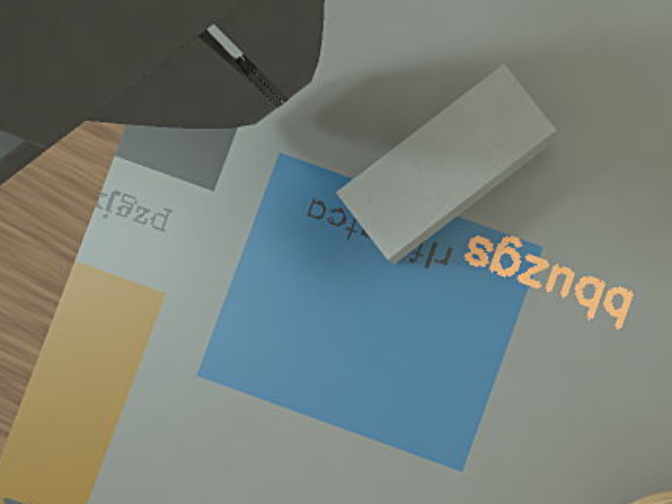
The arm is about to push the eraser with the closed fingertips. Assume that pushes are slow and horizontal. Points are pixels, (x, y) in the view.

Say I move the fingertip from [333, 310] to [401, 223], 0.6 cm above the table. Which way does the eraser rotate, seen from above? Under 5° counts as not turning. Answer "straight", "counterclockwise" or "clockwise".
straight
